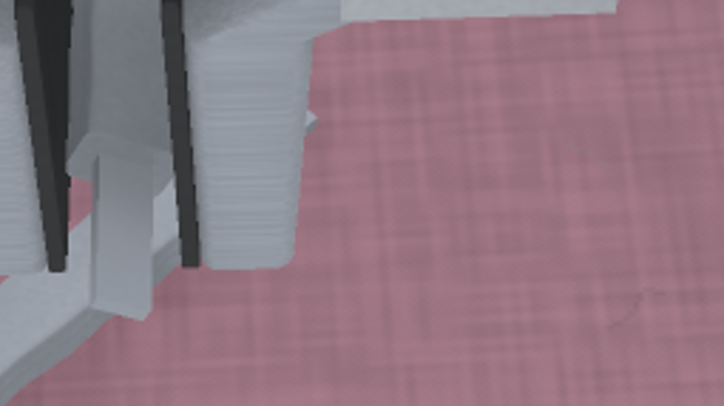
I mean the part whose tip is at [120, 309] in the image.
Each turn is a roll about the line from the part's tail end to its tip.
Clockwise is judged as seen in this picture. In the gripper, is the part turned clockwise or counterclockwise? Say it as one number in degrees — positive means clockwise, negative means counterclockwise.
27
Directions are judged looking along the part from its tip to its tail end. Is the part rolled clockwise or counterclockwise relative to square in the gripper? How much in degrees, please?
27° clockwise
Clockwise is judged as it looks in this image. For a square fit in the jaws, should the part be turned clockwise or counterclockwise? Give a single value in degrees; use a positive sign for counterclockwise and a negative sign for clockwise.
27
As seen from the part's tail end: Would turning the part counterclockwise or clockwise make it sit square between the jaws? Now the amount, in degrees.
27° clockwise
